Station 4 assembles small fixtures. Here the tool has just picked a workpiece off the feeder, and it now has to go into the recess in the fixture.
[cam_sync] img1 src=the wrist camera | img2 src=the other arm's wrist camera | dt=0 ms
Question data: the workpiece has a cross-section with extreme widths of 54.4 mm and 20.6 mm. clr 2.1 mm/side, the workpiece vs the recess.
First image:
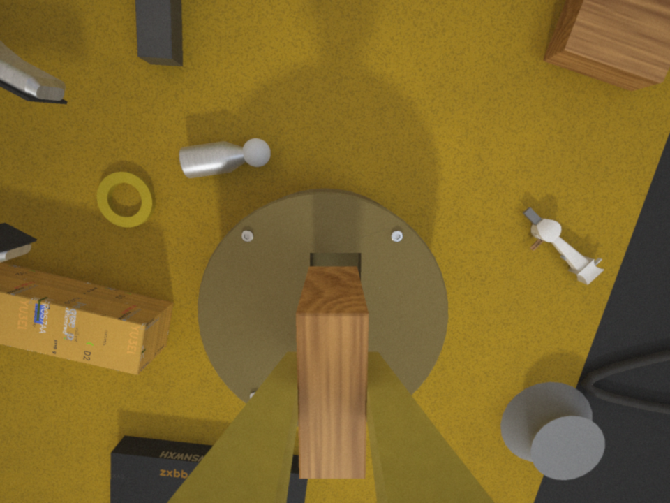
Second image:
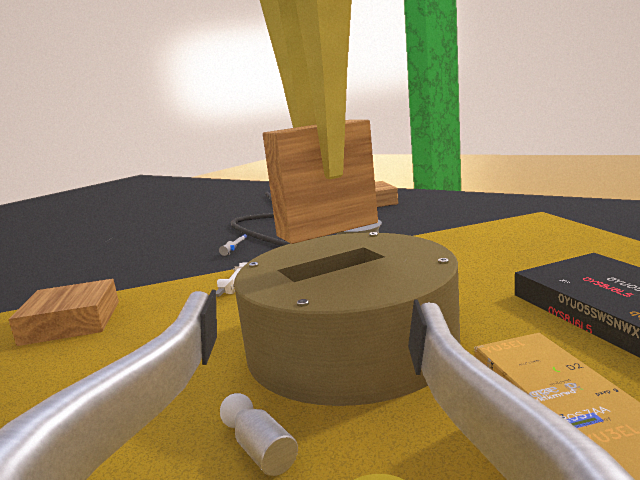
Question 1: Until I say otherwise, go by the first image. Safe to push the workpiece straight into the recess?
Yes. It's lined up and straight, so slide it straight in.
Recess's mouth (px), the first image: (335, 310)
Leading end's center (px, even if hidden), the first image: (333, 325)
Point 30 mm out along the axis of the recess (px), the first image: (335, 335)
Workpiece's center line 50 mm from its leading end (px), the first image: (332, 386)
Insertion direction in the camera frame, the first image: [0.00, -0.21, 0.98]
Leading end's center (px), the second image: (327, 229)
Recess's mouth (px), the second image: (331, 263)
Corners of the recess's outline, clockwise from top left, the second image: (277, 270), (363, 247), (385, 256), (294, 282)
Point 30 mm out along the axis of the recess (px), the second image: (326, 213)
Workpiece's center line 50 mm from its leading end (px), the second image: (318, 140)
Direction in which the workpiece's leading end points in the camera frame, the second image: [0.11, 0.95, 0.28]
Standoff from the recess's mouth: 20.8 mm
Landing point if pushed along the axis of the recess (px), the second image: (331, 264)
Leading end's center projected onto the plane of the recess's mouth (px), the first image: (333, 309)
